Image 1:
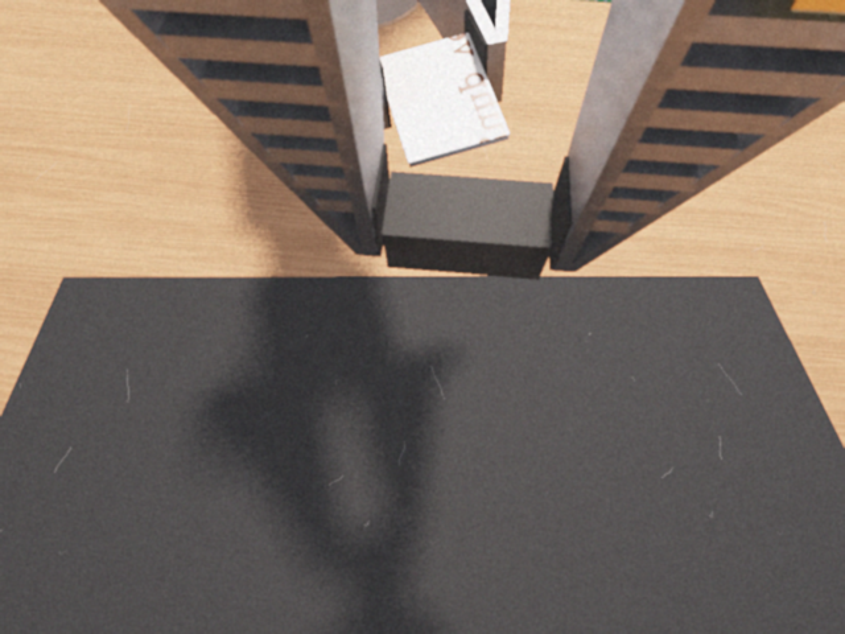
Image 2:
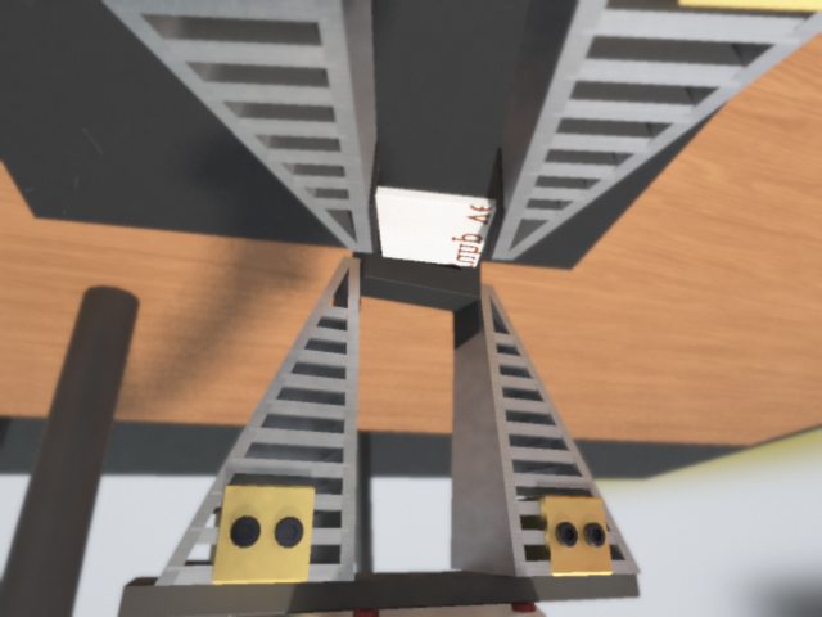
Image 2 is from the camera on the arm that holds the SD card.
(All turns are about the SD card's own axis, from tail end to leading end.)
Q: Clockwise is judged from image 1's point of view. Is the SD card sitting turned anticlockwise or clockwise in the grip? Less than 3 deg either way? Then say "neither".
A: anticlockwise
